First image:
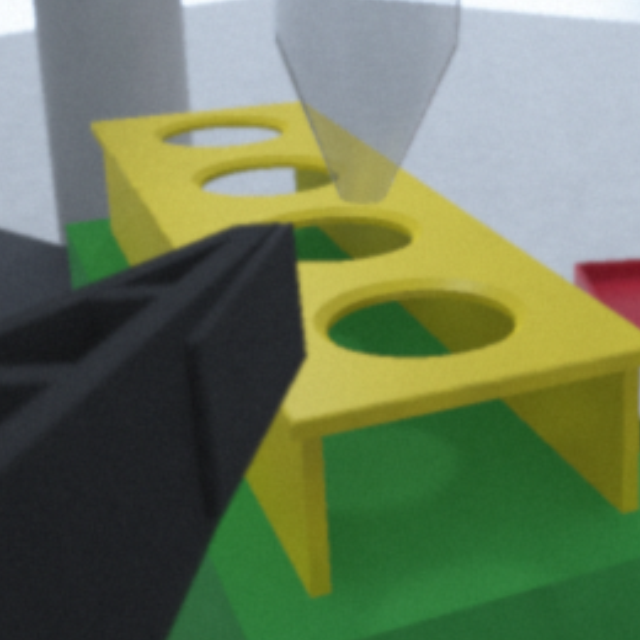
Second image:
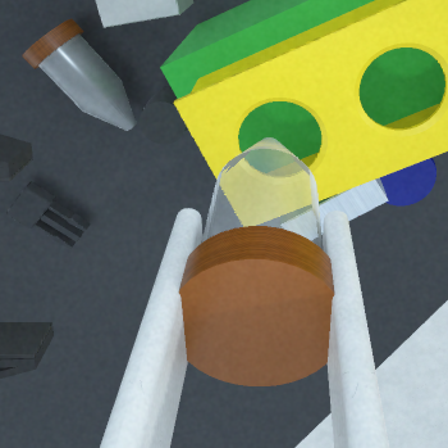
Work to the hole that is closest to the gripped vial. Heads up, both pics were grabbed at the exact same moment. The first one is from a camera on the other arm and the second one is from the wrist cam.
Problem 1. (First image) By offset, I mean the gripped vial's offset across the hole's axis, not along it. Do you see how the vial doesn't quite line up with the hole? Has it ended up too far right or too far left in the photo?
It's ended up too far left.

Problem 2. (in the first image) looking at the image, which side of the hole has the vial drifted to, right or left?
left

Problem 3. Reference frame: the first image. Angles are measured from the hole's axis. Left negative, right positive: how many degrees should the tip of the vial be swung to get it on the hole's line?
4°

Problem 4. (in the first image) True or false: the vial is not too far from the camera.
True
